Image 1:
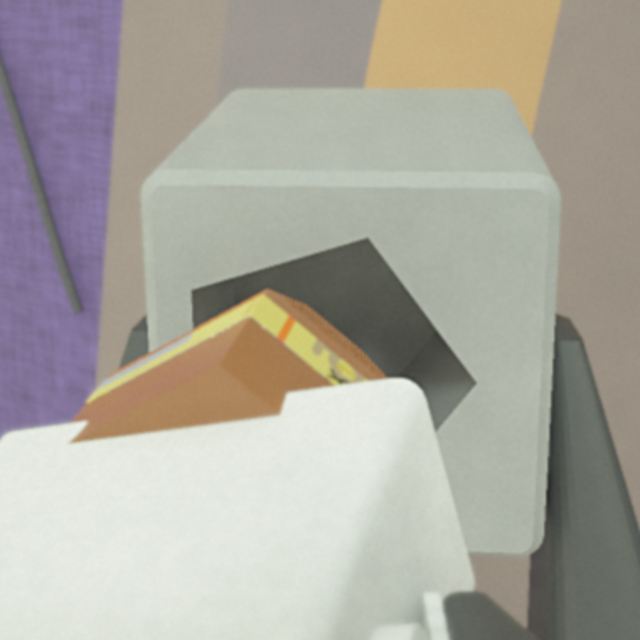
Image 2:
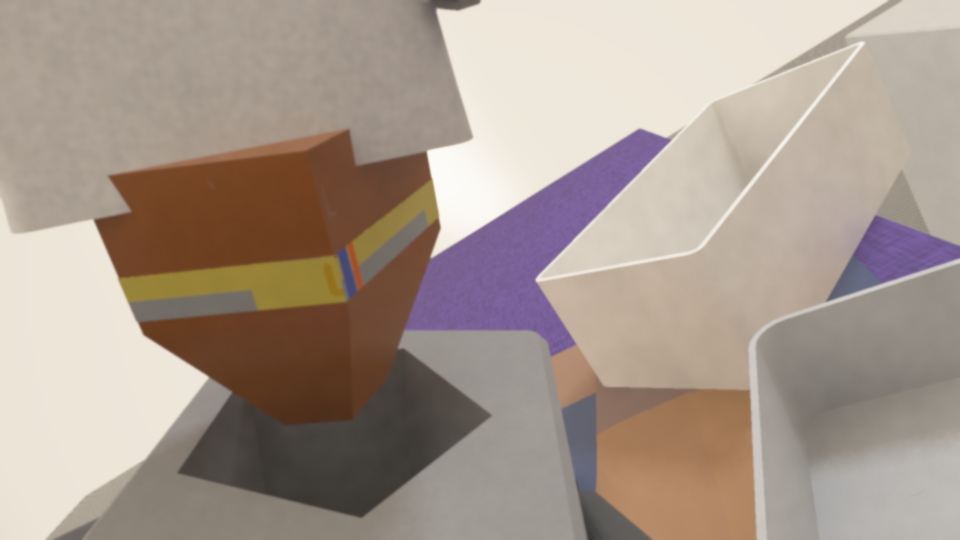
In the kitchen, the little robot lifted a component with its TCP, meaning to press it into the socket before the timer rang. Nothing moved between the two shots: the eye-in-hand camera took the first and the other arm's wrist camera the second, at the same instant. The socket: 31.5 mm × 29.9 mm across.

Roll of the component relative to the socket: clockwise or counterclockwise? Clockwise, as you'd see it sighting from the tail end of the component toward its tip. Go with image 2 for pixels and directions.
Counterclockwise
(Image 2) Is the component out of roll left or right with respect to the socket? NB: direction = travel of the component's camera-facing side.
Right
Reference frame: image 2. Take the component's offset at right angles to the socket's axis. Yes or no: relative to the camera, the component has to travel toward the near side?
Yes
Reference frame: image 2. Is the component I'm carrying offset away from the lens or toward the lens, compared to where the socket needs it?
It's offset away from the lens.
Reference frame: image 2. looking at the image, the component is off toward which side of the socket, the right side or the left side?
the left side
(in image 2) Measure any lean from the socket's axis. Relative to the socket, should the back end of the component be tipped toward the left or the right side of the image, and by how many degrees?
Toward the right side, 8.9 degrees
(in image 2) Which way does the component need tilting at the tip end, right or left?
Left
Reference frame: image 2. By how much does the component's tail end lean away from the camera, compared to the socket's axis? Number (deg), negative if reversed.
-2.8
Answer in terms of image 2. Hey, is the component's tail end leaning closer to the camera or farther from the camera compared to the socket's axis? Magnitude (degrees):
2.8° closer
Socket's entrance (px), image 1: (319, 379)
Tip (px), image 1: (304, 359)
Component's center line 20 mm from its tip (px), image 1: (252, 465)
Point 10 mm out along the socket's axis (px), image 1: (311, 421)
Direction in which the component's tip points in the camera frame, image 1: [0.22, -0.35, 0.91]
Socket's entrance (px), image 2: (339, 415)
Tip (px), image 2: (331, 393)
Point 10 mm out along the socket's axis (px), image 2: (332, 332)
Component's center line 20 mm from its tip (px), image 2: (282, 228)
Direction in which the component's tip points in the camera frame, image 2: [0.14, 0.89, 0.44]
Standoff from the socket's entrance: 1.1 mm
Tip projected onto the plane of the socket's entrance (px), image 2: (332, 402)
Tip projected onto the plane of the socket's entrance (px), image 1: (305, 355)
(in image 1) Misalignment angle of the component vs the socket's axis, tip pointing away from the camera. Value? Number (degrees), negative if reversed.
-6.6
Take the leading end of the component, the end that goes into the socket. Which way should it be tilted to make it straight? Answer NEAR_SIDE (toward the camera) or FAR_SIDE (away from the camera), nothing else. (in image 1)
FAR_SIDE
